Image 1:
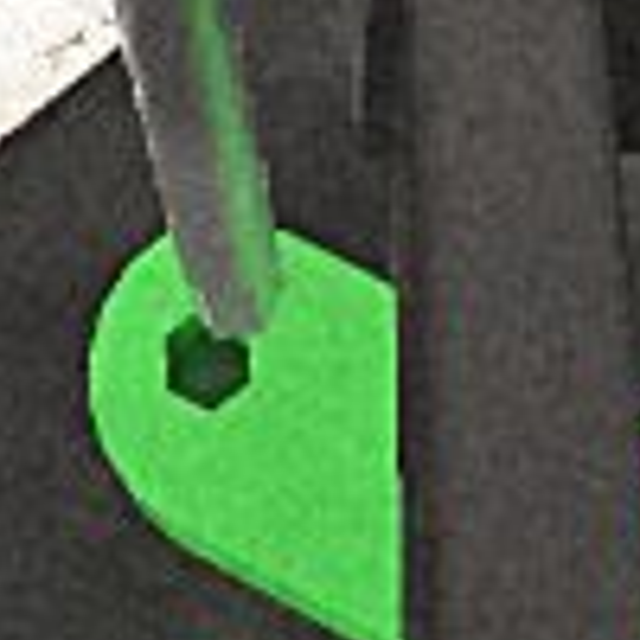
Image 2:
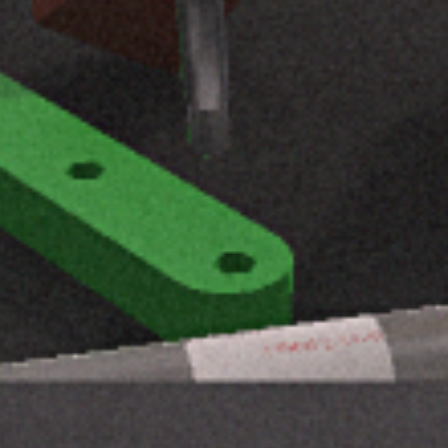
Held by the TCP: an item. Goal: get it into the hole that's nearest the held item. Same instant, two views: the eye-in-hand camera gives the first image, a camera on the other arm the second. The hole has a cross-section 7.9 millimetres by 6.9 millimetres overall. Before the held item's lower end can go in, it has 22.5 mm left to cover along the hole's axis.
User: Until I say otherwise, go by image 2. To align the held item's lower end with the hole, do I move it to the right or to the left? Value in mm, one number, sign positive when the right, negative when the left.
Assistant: +3.9

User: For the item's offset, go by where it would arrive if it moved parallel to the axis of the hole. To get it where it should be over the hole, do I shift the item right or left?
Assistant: right

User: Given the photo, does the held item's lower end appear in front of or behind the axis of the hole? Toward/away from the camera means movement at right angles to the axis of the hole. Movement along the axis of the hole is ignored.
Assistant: behind

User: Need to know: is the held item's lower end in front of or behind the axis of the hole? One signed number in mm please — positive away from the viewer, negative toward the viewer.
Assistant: +1.3

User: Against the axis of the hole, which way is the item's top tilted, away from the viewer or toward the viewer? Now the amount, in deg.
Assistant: toward, 7.4°

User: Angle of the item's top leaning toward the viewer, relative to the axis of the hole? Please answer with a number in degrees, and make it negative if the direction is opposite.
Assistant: +7.4

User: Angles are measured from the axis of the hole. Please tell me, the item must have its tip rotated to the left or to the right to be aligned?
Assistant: To the left.

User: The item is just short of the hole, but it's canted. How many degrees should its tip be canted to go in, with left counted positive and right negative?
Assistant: +2.9°

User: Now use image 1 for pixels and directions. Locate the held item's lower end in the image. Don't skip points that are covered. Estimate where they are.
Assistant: [237, 292]

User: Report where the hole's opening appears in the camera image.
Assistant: [207, 358]

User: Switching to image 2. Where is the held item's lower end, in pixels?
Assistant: [210, 146]

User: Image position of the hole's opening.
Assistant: [234, 262]

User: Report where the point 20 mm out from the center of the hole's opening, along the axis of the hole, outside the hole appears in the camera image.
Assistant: [233, 162]

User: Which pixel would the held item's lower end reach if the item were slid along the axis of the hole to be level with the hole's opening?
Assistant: [212, 259]

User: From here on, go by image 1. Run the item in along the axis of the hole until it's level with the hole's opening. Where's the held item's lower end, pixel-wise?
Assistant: [256, 352]

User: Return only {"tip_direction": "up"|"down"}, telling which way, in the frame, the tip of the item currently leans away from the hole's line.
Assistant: {"tip_direction": "down"}

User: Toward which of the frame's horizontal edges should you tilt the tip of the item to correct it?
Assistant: Toward the top edge
